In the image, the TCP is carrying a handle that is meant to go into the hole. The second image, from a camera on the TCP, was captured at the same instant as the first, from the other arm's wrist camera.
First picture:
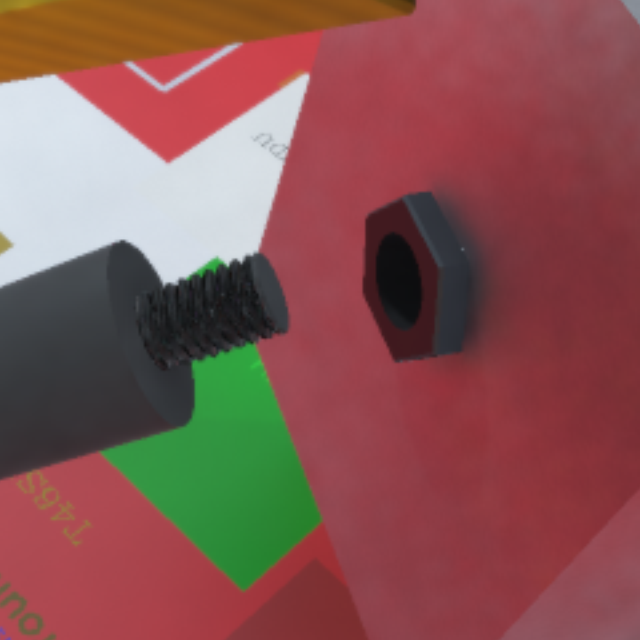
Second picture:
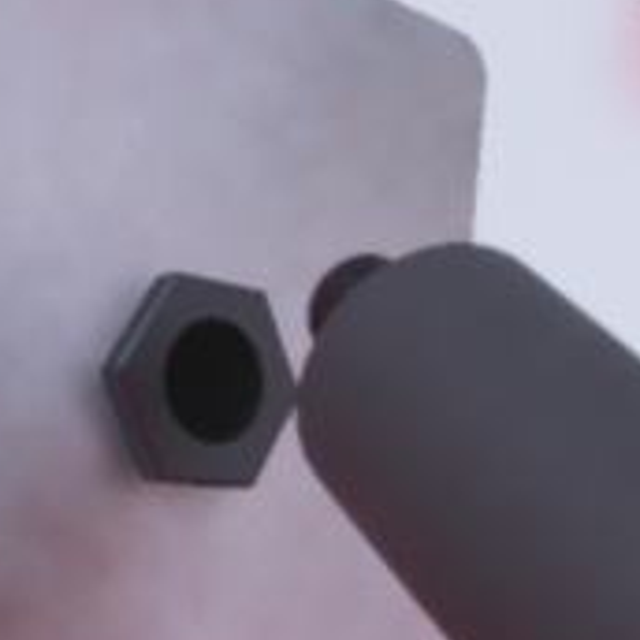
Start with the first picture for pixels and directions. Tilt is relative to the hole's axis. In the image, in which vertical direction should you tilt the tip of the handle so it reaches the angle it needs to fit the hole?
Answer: Down
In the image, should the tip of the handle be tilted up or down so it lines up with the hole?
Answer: down
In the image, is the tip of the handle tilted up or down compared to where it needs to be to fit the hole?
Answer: up
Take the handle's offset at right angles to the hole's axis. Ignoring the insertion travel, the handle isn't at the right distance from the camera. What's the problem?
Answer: It's too close to the camera.
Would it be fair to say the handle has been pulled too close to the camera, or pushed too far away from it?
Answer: pulled
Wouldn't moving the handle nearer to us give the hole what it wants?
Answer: No
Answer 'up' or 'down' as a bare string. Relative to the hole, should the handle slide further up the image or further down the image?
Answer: down
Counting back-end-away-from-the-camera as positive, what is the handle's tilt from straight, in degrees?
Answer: 33 degrees
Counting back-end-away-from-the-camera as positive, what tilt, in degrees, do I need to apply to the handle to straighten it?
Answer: -33 degrees
